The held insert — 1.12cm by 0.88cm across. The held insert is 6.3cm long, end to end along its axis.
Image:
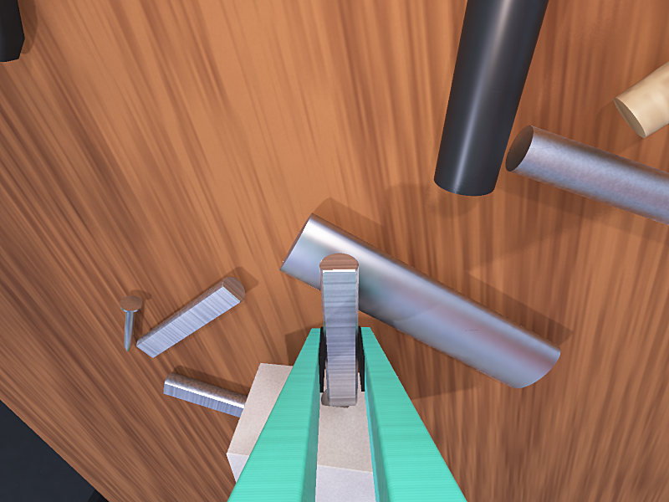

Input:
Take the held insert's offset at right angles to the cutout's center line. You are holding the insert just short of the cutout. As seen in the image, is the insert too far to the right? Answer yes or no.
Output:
Yes

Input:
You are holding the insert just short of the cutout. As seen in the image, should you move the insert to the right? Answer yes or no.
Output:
No

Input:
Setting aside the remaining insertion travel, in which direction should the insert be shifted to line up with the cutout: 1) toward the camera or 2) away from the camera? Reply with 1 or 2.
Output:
2

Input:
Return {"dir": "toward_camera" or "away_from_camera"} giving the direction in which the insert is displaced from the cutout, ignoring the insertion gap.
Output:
{"dir": "toward_camera"}

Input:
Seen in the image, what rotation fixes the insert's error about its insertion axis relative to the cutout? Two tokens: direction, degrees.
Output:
clockwise 8.7

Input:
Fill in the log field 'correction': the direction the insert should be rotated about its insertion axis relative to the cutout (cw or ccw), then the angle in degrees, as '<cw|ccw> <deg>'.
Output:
cw 8.7
